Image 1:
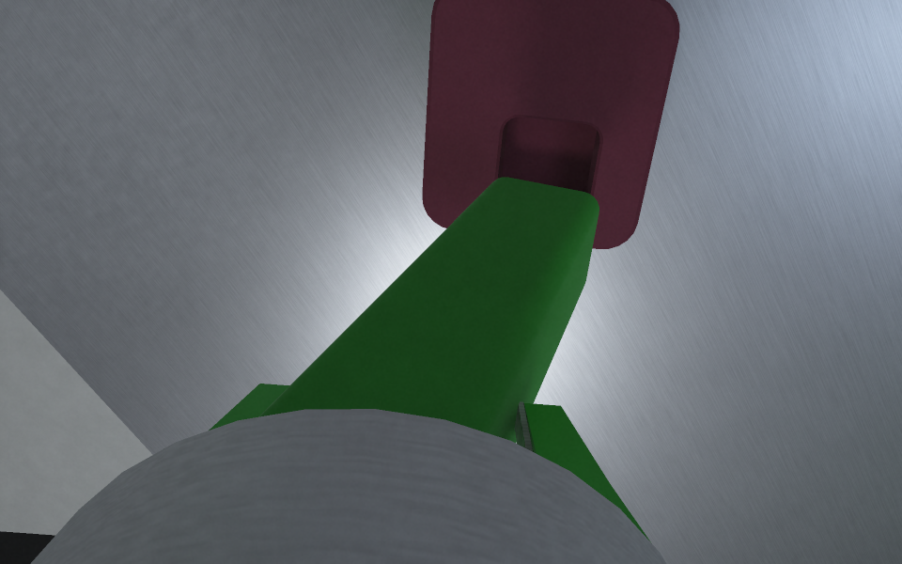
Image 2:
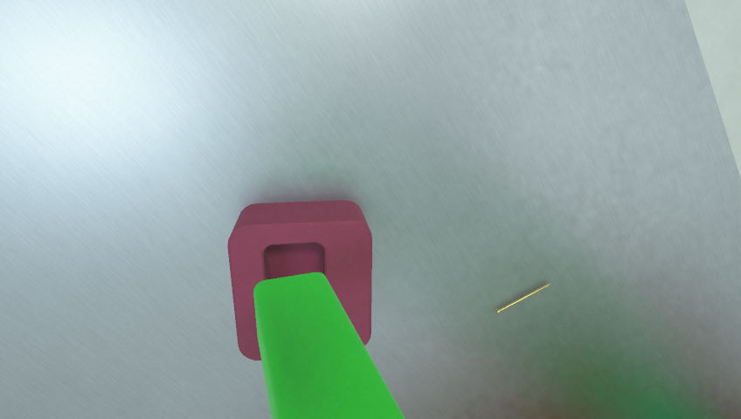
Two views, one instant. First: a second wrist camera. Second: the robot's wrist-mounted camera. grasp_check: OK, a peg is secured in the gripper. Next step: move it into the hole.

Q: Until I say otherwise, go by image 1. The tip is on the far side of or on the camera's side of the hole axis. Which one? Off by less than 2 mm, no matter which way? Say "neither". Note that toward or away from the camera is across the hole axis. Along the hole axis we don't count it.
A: Far side

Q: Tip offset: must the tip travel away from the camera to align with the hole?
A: No

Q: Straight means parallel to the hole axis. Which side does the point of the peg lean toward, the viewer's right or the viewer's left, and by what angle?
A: The viewer's right, 11.5°
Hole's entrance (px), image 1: (546, 168)
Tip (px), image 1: (537, 236)
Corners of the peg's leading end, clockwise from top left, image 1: (491, 173), (602, 195), (583, 296), (481, 272)
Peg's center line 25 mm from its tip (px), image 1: (512, 275)
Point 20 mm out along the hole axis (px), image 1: (543, 189)
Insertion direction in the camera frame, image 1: [0.16, -0.46, 0.87]
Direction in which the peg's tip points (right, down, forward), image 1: [0.36, -0.43, 0.83]
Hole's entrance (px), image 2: (295, 271)
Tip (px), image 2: (292, 308)
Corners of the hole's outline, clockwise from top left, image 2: (262, 246), (324, 243), (325, 295), (266, 300)
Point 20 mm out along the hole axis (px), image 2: (294, 291)
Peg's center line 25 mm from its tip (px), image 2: (304, 343)
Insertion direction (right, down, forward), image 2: [-0.16, -0.30, 0.94]
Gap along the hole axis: 42.8 mm
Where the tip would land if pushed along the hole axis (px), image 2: (294, 262)
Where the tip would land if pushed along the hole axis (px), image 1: (544, 183)
